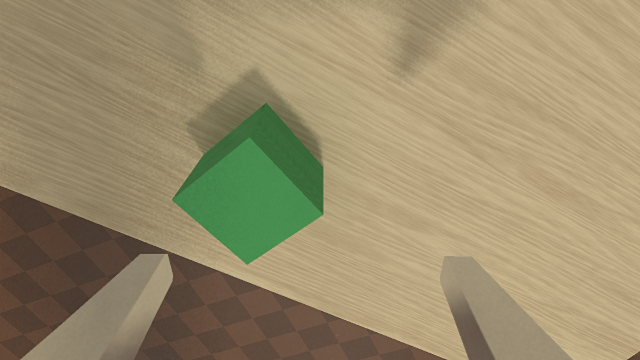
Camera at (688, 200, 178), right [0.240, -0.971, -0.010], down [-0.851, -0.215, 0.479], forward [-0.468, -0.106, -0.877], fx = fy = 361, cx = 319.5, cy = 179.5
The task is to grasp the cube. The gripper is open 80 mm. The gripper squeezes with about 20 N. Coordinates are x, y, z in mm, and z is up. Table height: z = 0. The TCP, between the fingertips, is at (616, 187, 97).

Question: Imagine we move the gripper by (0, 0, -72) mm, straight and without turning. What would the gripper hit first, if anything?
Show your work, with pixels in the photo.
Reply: Path of the gripper's tip: (305, 265) to (312, 159)
Height above the table: 97 mm to 25 mm
After 52 mm, a finger hits the cube at (217, 189).
Answer: The cube

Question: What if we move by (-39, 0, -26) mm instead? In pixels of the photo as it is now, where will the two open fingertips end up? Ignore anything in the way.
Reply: (189, 292) and (385, 293)

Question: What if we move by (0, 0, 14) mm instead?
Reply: (150, 301) and (457, 303)

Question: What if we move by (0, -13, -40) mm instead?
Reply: (241, 202) and (443, 203)

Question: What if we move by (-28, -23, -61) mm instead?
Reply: (263, 230) and (428, 231)

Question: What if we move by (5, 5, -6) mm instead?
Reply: (160, 236) and (426, 238)
